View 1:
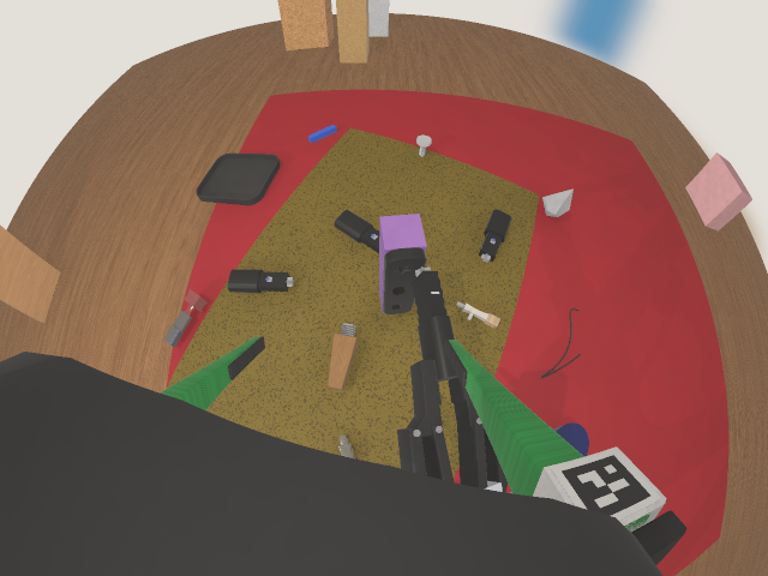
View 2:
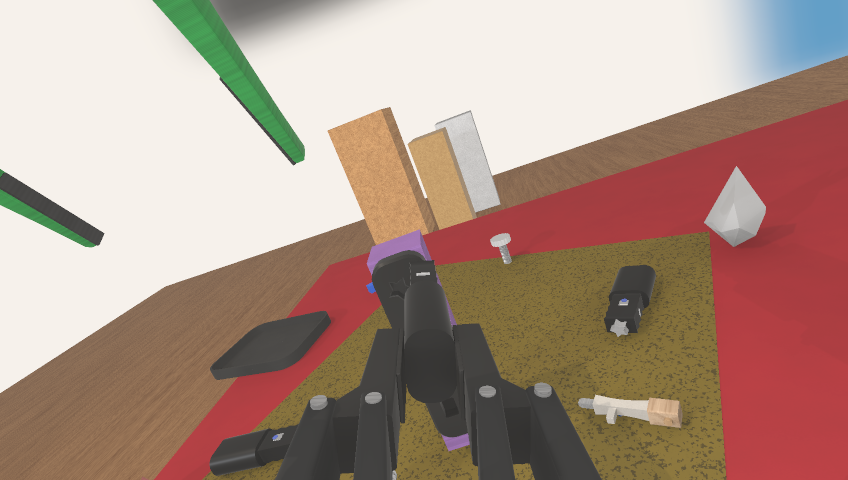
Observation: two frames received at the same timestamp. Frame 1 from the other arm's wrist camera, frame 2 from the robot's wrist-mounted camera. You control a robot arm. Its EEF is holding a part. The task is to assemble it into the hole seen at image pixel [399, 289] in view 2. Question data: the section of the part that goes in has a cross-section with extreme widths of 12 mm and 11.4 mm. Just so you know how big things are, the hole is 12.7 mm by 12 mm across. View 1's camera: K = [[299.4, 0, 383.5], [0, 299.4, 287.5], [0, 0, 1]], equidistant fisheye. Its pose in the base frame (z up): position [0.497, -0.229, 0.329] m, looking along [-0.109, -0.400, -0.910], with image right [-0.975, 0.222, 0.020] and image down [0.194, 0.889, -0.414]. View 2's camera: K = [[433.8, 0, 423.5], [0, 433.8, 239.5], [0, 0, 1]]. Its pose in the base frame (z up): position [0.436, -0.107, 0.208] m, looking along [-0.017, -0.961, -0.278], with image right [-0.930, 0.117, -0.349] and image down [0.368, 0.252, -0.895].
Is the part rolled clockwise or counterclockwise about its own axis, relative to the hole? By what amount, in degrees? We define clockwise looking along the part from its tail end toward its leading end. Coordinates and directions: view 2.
clockwise, 17°
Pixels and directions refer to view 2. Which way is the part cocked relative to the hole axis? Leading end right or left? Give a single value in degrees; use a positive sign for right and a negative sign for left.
-1
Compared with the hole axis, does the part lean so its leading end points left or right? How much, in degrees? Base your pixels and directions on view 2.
left, 1°
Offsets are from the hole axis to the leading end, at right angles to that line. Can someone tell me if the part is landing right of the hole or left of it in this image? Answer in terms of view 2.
It's landing right of it.
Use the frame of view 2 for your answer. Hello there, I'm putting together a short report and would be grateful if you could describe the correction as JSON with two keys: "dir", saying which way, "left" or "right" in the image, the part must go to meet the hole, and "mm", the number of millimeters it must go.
{"dir": "left", "mm": 12.4}
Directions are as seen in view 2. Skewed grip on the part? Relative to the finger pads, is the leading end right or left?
left
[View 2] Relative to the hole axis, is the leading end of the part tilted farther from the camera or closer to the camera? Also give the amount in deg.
closer, 1°
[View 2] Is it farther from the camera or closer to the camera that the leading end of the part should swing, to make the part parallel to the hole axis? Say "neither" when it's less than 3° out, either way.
neither
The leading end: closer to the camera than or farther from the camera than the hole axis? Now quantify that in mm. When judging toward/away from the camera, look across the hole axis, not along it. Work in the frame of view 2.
closer, 10.2 mm
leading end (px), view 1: (422, 269)
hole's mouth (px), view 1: (402, 269)
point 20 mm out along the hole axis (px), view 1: (406, 292)
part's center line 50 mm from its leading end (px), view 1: (435, 331)
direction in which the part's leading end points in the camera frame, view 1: [-0.13, -0.91, 0.39]
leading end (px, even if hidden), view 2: (422, 275)
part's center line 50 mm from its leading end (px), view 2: (426, 319)
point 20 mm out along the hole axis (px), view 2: (398, 305)
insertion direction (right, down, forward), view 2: [-0.02, -0.29, 0.96]
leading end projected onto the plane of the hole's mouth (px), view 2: (422, 272)
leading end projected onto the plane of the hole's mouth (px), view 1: (422, 264)
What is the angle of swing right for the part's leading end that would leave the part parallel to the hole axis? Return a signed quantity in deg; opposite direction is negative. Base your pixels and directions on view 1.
0
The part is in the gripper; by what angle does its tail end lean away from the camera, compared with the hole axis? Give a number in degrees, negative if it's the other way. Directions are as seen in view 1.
1
